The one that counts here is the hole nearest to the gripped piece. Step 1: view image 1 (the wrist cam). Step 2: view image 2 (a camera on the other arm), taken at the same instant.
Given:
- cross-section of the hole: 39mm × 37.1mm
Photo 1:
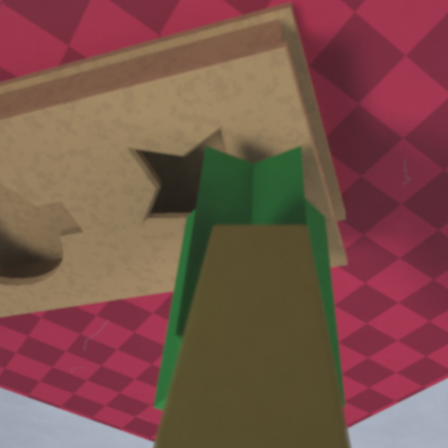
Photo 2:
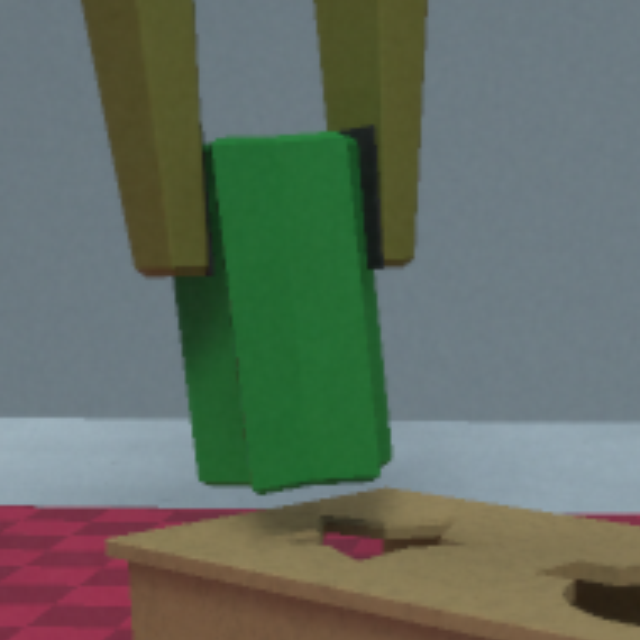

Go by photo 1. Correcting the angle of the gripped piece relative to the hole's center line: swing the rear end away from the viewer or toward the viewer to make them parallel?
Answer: Away
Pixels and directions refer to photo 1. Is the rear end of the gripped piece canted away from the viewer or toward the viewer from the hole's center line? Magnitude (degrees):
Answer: 4 deg toward
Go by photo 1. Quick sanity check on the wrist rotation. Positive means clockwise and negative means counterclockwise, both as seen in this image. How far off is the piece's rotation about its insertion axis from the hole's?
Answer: 16°
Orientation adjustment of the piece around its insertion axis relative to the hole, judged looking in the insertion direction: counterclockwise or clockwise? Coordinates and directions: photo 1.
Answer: counterclockwise
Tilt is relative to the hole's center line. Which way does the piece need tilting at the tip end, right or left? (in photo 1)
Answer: Right
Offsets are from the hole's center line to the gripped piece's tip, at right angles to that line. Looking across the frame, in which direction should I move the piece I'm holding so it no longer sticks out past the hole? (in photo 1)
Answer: To the left.
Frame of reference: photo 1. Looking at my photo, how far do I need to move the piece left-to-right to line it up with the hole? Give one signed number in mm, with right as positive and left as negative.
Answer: -14.4 mm
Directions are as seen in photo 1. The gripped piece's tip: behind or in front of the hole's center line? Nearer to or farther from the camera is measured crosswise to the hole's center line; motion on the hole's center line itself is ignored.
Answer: In front
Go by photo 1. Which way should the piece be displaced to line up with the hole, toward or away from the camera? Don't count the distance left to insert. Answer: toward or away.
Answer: away
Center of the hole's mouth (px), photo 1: (200, 191)
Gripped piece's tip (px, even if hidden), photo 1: (255, 196)
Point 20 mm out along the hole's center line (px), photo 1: (188, 242)
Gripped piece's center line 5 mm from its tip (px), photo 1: (254, 207)
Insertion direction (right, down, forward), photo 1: [0.06, -0.74, 0.67]
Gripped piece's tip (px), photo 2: (303, 479)
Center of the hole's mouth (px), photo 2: (377, 534)
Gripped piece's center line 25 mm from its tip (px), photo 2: (287, 341)
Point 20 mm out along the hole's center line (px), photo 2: (375, 422)
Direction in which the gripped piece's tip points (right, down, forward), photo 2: [0.07, 0.97, 0.24]
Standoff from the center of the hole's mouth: 8.2 mm
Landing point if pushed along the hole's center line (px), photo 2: (304, 523)
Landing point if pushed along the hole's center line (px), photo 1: (258, 176)
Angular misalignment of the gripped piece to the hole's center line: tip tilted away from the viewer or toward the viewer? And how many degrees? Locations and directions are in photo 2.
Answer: 2 deg toward
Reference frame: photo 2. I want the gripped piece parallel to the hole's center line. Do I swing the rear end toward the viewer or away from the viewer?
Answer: Toward
